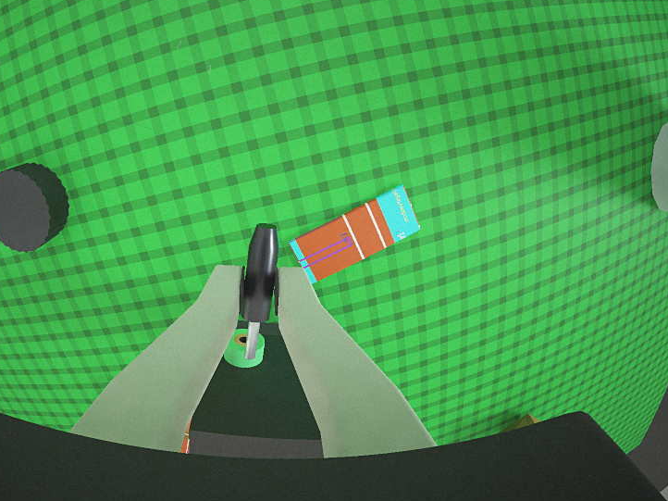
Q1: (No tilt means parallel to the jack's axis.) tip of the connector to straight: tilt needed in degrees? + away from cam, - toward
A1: +4°
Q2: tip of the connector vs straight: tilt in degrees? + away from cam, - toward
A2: -4°
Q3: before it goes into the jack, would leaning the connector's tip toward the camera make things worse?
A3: yes
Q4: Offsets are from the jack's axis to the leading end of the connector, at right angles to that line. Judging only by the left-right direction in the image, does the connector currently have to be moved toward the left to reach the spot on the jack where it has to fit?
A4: Yes
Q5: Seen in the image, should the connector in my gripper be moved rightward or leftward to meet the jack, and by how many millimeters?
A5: Leftward, 2.6 mm
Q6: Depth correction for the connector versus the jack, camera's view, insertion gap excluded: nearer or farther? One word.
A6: farther
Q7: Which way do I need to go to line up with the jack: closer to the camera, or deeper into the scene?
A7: Deeper into the scene.
